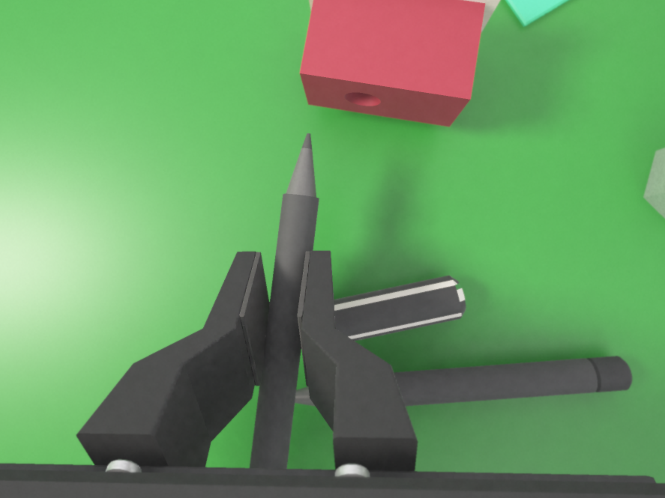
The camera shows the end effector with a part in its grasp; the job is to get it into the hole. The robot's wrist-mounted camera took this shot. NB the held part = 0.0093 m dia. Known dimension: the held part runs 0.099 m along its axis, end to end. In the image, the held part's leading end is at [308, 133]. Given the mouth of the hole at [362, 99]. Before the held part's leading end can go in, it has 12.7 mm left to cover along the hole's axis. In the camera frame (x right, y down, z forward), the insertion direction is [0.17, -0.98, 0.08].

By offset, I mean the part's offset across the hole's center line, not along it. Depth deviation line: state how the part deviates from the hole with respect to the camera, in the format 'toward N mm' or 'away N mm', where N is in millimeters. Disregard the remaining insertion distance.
toward 4 mm
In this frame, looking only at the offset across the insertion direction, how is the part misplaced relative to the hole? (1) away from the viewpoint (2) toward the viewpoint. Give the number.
2
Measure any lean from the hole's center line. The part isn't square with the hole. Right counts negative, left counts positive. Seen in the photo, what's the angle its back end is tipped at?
-3°
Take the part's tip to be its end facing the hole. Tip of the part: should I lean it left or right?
Right.
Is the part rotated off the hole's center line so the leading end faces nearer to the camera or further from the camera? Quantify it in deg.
3° nearer
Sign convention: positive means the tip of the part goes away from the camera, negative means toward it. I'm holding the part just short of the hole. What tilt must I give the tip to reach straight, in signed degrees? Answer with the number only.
3
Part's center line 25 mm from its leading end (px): [296, 230]
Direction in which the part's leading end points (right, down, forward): [0.12, -0.99, 0.04]
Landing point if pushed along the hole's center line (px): [317, 85]
